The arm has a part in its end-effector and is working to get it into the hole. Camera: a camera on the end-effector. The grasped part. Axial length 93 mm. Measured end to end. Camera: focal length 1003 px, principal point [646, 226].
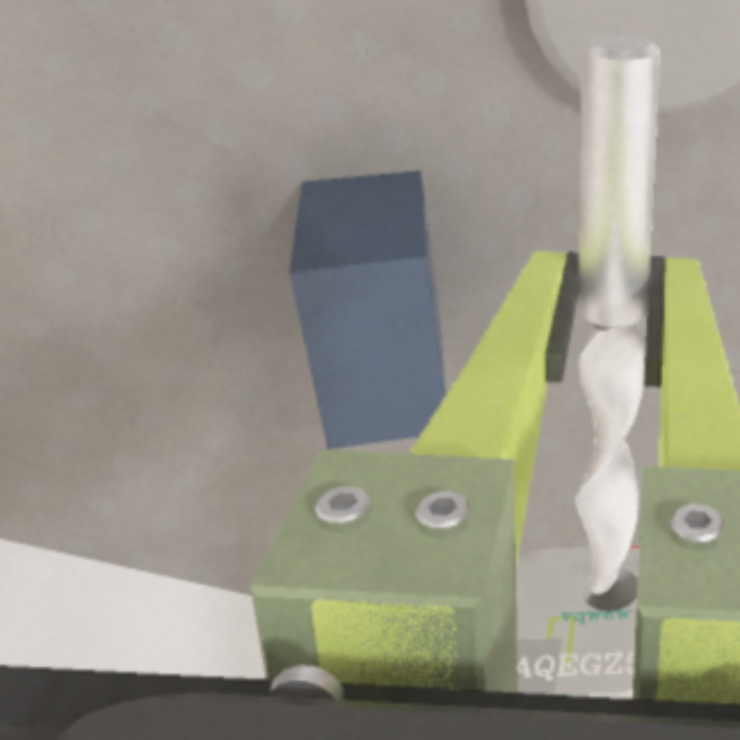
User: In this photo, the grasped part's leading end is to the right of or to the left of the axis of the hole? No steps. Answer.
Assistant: Left
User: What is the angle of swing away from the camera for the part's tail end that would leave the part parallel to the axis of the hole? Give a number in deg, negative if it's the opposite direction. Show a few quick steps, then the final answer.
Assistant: If it were straight, the part would be seen about 47° from end-on
It's seen about 46° from end-on
Its tail end leans 47 - 46 = 1° nearer to the camera, so its leading end points further from the camera
=> 1
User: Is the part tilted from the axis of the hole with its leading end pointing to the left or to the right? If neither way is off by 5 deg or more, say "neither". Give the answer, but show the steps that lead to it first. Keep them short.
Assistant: Leading end at [604, 571]
50 mm back along its center line: [612, 320]
If it were straight, that would be at [572, 320]
The difference has a component of 40.1 px to the right
At about 6.62 px/mm, that's 40.1 / 6.62 = 6.1 mm
Its tail end leans asin(6.1 / 50) = 7° that way, so its leading end points to the left
=> Left
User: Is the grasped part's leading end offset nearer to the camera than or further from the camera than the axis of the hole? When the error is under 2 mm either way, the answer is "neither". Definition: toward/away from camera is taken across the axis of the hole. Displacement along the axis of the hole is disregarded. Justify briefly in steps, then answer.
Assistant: Leading end at [604, 571], hole at [611, 589]
Gap along the axis ≈ 11.0 mm
Pushed straight in, it lands at [610, 619]
Its miss has a component of 29.5 px nearer to the camera
Scale that way ≈ 4.18 px/mm
Offset = 29.5 / 4.18 = 7.1 mm
=> Nearer
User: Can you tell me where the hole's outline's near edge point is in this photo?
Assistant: [614, 611]
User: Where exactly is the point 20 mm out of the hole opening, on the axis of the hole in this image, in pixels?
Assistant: [600, 502]
